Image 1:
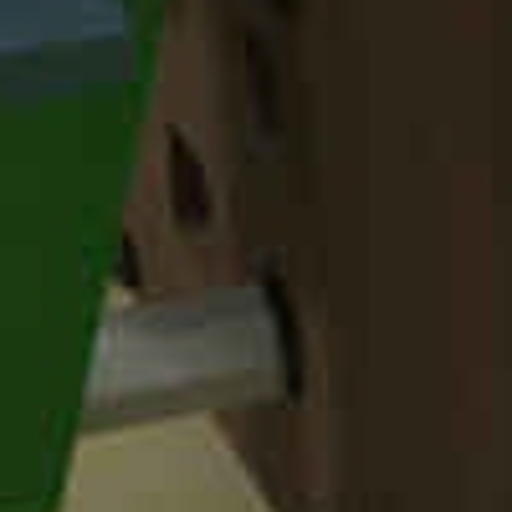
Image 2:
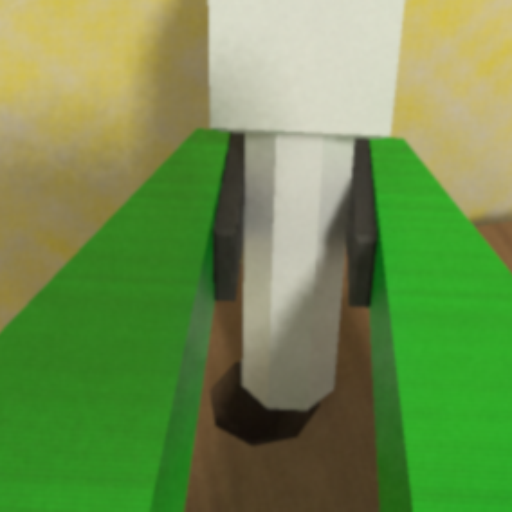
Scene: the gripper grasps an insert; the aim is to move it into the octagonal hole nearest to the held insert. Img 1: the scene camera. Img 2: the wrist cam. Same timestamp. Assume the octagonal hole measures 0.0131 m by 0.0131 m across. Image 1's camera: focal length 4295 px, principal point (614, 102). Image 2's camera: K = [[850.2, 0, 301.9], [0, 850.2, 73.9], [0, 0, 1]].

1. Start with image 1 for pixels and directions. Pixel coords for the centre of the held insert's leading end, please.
(268, 339)
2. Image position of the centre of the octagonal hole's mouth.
(282, 333)
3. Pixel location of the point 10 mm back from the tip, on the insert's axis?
(169, 359)
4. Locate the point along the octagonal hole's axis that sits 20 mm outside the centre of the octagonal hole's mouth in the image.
(83, 379)
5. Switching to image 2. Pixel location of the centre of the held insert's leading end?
(288, 376)
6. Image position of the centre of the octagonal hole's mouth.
(264, 398)
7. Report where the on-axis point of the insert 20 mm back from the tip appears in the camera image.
(294, 253)
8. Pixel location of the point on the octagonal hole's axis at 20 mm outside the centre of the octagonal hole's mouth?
(259, 275)
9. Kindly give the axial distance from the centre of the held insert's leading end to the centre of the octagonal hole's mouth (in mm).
0.4 mm
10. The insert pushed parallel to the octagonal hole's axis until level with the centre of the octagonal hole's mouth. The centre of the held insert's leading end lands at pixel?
(288, 378)
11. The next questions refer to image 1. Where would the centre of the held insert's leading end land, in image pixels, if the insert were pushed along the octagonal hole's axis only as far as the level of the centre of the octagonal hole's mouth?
(273, 338)
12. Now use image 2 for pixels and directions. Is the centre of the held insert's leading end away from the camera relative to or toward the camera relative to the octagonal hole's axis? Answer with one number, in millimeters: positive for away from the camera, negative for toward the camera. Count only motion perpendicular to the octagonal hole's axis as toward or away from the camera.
2.9
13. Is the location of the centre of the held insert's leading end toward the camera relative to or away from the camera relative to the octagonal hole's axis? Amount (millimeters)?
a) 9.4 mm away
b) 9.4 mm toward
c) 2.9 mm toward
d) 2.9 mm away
d
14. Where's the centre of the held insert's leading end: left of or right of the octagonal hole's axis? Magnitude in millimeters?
Right, 3.2 mm
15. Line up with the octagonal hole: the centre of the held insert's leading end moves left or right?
Left
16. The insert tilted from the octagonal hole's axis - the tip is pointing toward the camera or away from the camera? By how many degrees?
Toward, 1 deg
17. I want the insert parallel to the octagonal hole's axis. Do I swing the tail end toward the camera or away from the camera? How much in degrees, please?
Toward, 1 deg
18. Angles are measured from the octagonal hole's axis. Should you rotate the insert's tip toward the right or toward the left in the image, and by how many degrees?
Toward the right, 3°
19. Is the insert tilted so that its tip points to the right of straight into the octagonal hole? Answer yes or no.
no
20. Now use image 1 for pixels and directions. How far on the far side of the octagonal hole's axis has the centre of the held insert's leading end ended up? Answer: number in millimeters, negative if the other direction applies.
4.3
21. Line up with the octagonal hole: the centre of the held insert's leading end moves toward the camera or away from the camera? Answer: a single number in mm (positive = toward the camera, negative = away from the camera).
4.3
